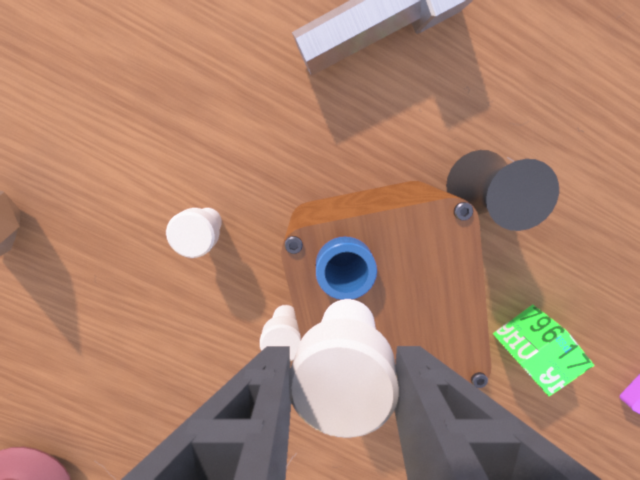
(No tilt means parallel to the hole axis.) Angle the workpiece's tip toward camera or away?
toward

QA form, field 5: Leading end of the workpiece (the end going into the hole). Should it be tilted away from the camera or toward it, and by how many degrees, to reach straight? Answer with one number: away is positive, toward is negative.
-5°

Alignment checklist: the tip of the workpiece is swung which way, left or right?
right

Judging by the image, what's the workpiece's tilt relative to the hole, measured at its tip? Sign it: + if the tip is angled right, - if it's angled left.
7°

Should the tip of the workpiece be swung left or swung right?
It should be swung left.

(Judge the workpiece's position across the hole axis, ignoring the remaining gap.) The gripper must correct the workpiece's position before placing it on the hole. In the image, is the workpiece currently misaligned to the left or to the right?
To the left

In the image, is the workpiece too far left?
Yes

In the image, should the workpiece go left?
No
